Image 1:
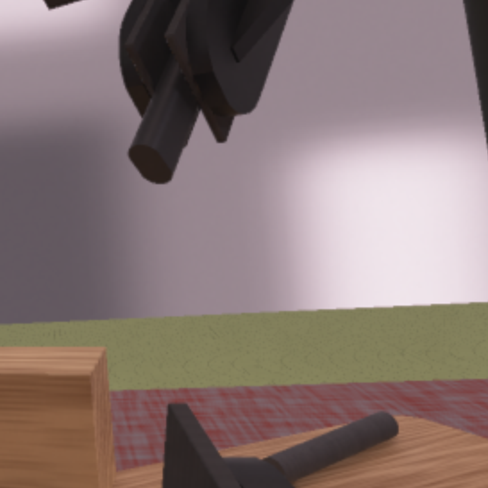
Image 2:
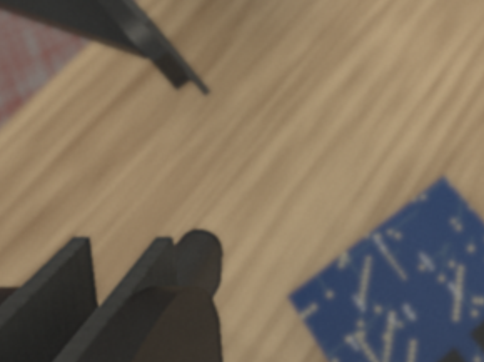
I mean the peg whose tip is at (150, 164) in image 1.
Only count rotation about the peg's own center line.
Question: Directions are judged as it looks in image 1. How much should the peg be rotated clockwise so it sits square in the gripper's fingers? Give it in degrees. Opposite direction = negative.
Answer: 6
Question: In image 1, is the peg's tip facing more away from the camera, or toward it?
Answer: Toward
